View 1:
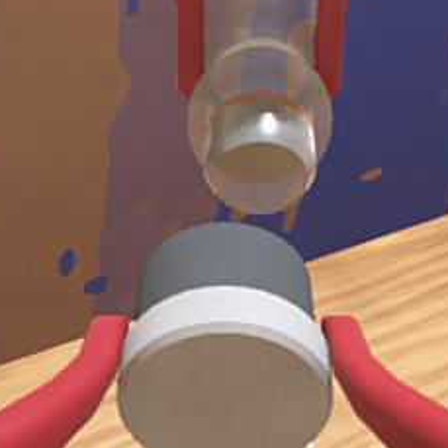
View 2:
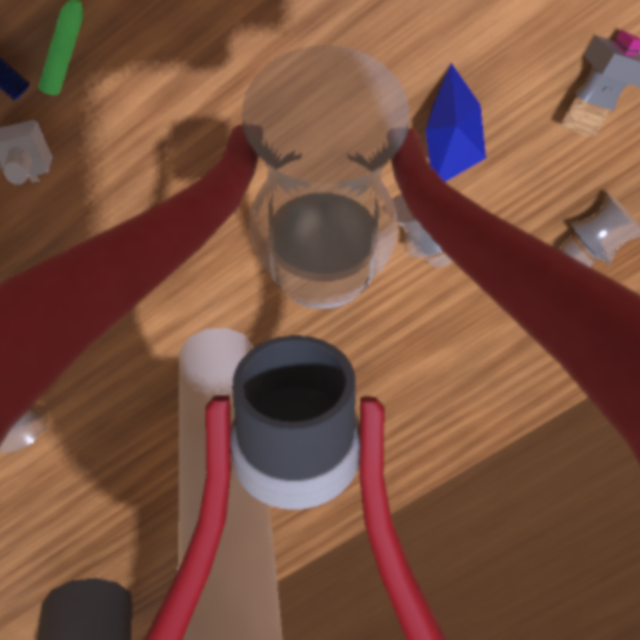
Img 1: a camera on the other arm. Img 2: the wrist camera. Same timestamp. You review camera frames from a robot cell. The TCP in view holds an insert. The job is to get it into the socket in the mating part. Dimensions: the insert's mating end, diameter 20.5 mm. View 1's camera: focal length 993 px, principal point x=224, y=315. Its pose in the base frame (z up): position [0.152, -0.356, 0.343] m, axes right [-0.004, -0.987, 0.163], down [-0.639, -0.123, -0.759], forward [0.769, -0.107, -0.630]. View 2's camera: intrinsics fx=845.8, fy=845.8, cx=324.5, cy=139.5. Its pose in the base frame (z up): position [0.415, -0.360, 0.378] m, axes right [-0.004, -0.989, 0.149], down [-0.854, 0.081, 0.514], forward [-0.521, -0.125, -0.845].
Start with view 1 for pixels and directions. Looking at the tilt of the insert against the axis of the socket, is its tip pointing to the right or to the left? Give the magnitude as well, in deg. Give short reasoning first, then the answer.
Tip at x=259, y=179
30 mm back along its center line: x=259, y=78
If it were straight, that would be at x=255, y=98
The difference has a component of 3.6 px to the right
At about 4.95 px/mm, that's 3.6 / 4.95 = 0.7 mm
Its tail end leans asin(0.7 / 30) = 1° that way, so its tip points to the left
=> Left, 1°

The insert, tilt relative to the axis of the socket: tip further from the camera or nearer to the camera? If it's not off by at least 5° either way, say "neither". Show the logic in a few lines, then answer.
Tip at x=259, y=179
30 mm back along its center line: x=259, y=78
If it were straight, that would be at x=255, y=98
The difference has a component of 20.9 px nearer to the camera
At about 4.46 px/mm, that's 20.9 / 4.46 = 4.7 mm
Its tail end leans asin(4.7 / 30) = 9° that way, so its tip points further from the camera
=> Further
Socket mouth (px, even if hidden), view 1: x=224, y=290
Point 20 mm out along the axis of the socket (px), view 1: x=224, y=217
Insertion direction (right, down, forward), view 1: [0.00, 0.66, -0.76]
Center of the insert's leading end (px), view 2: x=322, y=272
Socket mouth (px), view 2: x=294, y=379
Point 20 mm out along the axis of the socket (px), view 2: x=292, y=312
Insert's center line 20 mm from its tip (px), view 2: x=323, y=202
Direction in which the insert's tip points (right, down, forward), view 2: [-0.02, 0.75, 0.66]
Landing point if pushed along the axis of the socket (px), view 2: x=322, y=381
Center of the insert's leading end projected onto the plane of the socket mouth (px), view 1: x=265, y=288

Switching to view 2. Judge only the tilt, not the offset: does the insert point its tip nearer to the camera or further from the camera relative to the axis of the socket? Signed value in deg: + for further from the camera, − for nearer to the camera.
9

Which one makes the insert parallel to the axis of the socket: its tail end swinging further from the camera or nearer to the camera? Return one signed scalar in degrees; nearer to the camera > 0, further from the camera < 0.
-9
